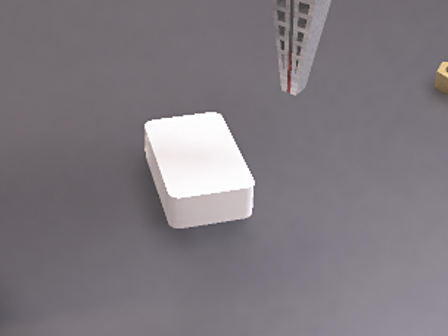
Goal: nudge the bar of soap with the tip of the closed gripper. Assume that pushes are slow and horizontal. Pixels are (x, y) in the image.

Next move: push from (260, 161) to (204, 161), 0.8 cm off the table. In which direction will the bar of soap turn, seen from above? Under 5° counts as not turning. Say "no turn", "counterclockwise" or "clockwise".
counterclockwise
